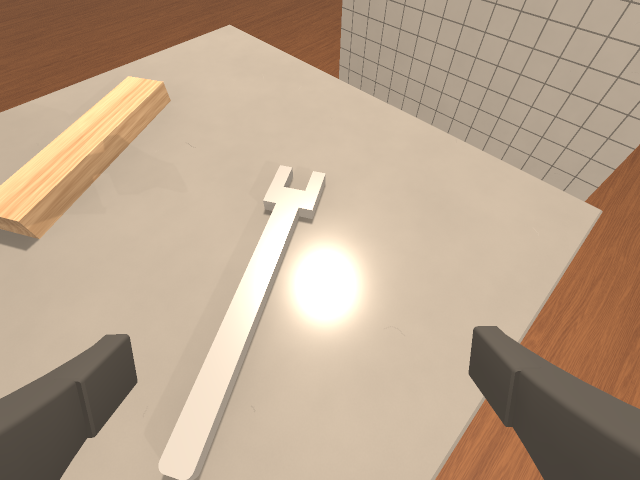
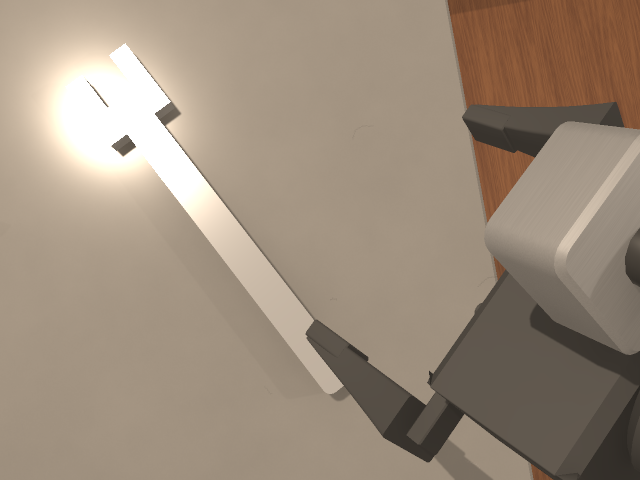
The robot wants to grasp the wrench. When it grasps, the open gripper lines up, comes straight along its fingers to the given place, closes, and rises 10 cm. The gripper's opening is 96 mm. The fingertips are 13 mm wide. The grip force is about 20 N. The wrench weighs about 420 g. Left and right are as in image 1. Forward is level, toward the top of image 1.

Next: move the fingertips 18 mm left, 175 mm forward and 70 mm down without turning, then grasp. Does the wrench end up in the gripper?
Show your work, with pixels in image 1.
Open fingertips: (227, 151) and (352, 149)
Their height above the table: 45 mm
Way in: clear.
Between the pads: nothing. They close 37 mm to the side of it.
Answer: No

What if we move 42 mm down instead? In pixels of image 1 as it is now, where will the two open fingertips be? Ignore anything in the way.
(184, 390) and (430, 384)

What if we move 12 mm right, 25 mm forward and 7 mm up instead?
(189, 269) and (496, 263)
